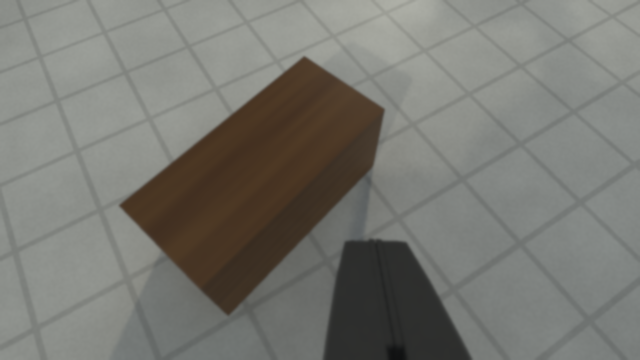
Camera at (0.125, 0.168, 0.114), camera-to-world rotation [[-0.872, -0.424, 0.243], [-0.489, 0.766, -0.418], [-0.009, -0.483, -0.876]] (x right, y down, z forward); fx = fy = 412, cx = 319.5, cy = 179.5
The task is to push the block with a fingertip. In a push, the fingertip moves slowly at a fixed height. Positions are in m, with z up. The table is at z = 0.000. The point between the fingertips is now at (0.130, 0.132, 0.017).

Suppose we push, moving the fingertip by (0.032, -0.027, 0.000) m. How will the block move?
It slides, and turns counterclockwise by about 35° (seen from above).

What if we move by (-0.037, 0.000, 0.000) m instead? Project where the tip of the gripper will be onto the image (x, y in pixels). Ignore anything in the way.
(521, 326)

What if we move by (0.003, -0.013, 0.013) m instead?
(391, 178)

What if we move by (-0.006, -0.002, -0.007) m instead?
(396, 263)
